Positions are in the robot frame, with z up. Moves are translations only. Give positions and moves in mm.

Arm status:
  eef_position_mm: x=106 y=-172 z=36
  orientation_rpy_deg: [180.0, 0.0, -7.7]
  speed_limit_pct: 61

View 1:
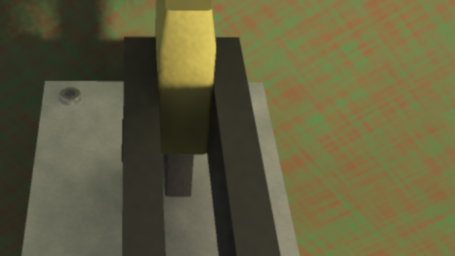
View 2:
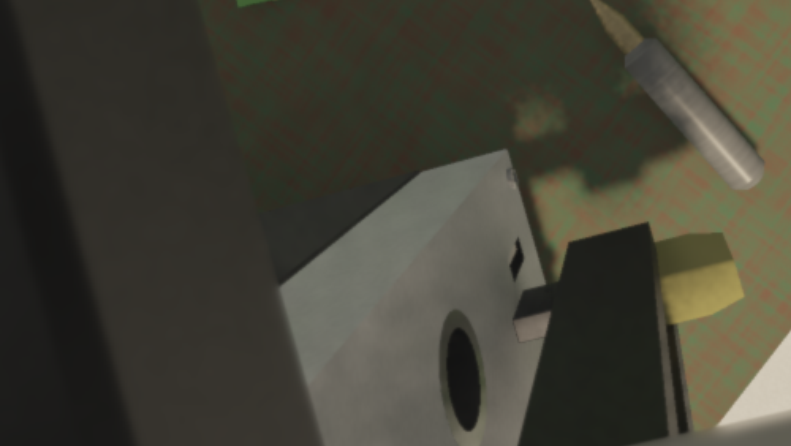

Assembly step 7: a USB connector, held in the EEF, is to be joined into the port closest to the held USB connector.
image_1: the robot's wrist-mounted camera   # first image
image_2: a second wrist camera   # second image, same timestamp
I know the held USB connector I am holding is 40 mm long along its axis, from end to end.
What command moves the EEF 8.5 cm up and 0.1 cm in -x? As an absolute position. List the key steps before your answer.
Now at x=106 y=-172 z=36
Move by x=-1 y=0 z=85
x: 106 - 1 = 105
y: -172 + 0 = -172
z: 36 + 85 = 121
=> x=105 y=-172 z=121
